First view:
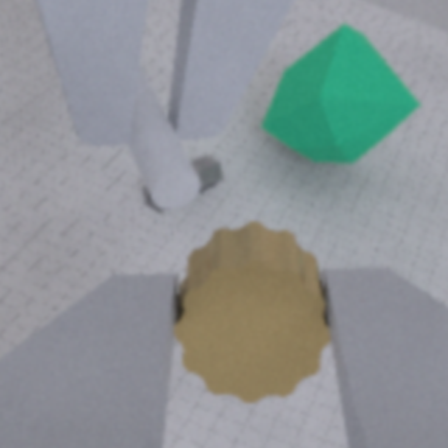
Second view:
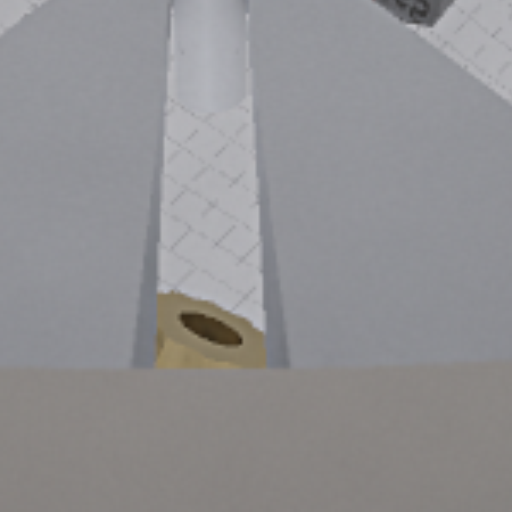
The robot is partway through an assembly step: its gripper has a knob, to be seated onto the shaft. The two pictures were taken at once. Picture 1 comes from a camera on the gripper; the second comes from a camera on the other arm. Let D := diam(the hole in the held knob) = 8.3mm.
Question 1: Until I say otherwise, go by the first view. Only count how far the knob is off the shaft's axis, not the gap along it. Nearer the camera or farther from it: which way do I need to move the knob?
Farther from it.
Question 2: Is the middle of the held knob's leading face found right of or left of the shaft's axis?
Right
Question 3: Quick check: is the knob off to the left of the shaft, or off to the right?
It's off to the right.
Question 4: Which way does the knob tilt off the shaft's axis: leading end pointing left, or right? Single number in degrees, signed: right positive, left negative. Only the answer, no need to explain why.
10
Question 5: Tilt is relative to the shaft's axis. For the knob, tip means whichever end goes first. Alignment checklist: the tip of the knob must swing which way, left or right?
left
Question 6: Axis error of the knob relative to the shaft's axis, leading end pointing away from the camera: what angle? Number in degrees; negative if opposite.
33
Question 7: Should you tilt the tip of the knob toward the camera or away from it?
toward
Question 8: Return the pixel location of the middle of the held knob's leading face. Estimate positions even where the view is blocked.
(251, 289)
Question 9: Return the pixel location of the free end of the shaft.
(176, 190)
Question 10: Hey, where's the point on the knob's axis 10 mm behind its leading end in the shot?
(252, 319)
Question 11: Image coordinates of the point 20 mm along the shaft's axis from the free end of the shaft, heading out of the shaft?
(220, 280)
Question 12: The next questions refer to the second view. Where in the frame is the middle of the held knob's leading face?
(210, 329)
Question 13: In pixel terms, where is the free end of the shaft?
(211, 91)
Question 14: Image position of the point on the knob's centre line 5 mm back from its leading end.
(194, 363)
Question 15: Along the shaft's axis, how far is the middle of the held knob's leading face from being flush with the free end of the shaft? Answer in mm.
30 mm
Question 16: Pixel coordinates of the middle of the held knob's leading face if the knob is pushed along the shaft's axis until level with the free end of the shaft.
(204, 137)
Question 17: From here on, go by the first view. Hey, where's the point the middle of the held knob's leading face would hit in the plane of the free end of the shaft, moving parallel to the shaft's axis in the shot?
(180, 149)
